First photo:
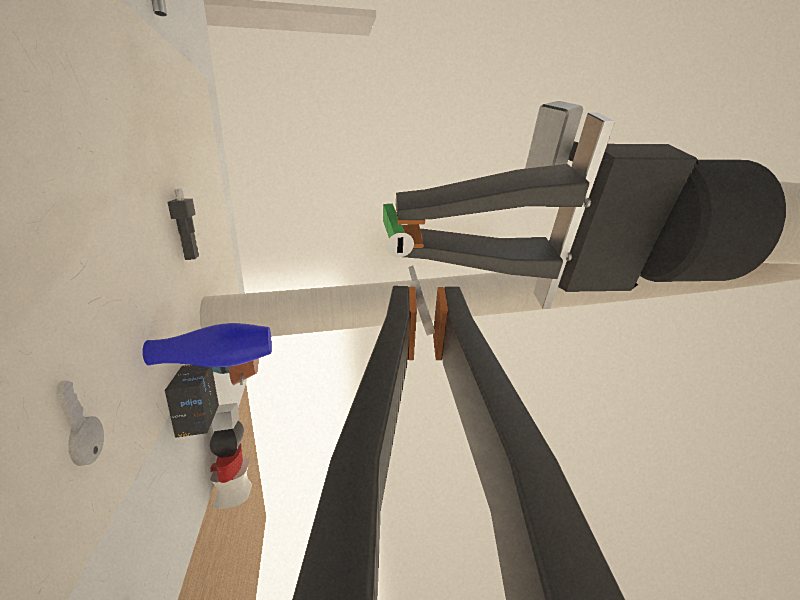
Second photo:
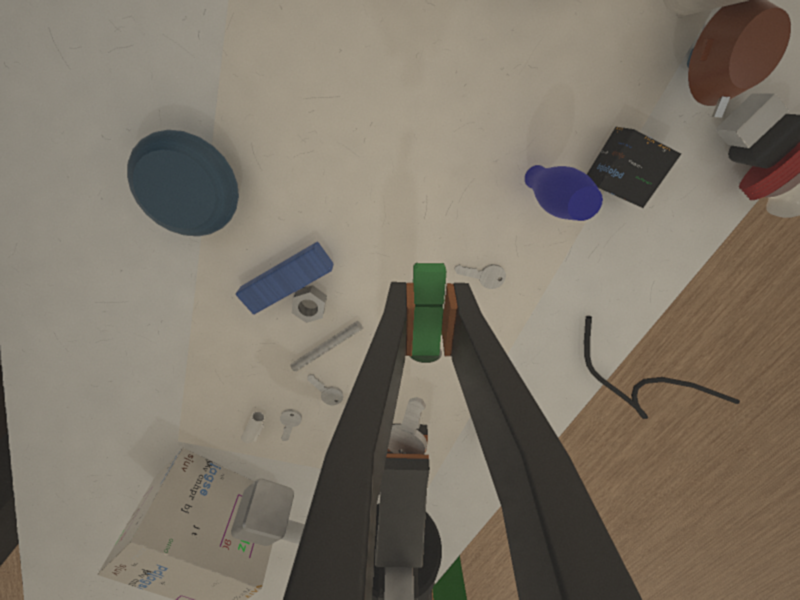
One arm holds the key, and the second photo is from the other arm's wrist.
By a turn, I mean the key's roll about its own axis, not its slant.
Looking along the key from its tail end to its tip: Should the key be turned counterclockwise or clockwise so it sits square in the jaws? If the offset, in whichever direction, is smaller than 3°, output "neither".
clockwise
